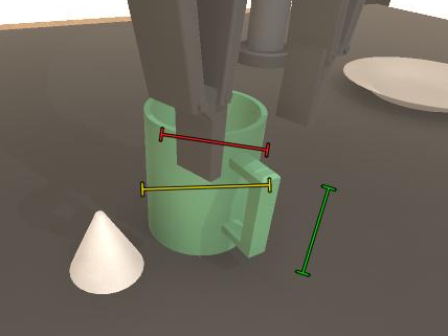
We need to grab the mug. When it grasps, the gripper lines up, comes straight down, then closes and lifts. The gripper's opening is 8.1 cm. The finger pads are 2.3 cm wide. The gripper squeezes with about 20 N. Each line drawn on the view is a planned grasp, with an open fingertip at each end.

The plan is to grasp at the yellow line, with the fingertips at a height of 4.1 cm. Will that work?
Yes.
